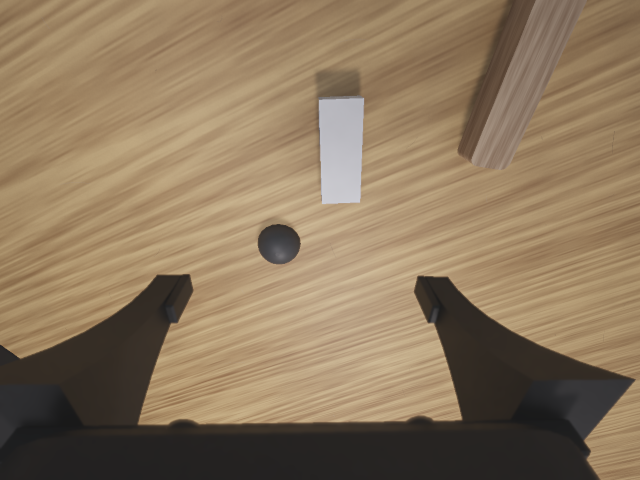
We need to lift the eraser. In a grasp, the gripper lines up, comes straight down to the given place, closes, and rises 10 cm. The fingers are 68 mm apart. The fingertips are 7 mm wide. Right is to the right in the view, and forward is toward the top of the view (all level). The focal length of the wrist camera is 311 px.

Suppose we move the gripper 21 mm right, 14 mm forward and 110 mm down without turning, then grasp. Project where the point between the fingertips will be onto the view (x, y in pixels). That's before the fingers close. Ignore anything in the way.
(342, 147)

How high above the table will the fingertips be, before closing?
3 mm

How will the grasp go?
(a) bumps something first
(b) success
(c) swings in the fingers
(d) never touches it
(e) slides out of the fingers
b

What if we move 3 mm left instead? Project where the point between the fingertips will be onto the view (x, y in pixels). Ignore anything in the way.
(295, 282)

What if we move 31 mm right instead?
(405, 280)
